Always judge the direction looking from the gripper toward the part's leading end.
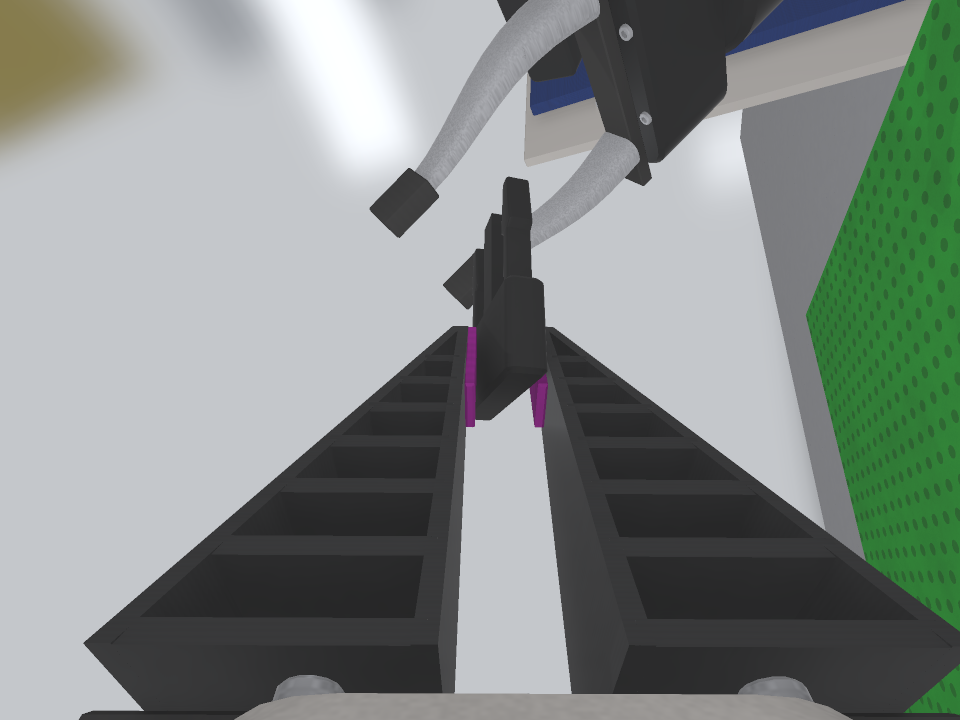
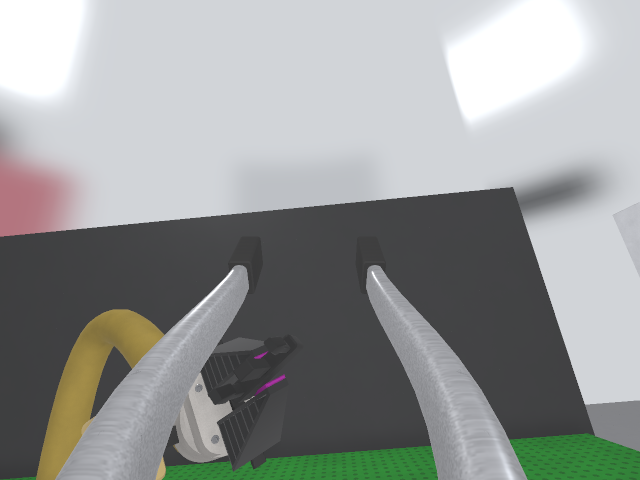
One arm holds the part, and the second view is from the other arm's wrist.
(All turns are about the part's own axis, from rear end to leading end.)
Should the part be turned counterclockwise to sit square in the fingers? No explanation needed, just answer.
Yes
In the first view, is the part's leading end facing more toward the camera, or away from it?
Away
